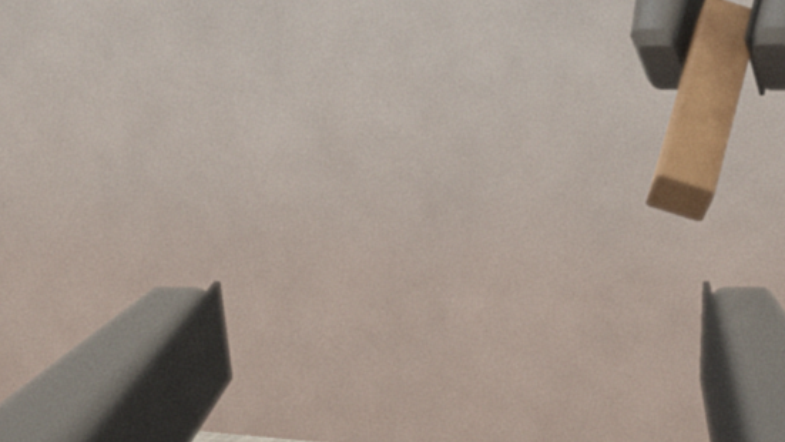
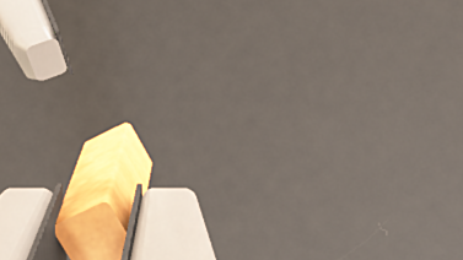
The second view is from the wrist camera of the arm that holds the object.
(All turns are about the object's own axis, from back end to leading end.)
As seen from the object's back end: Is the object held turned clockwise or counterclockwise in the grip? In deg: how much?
counterclockwise, 27 degrees
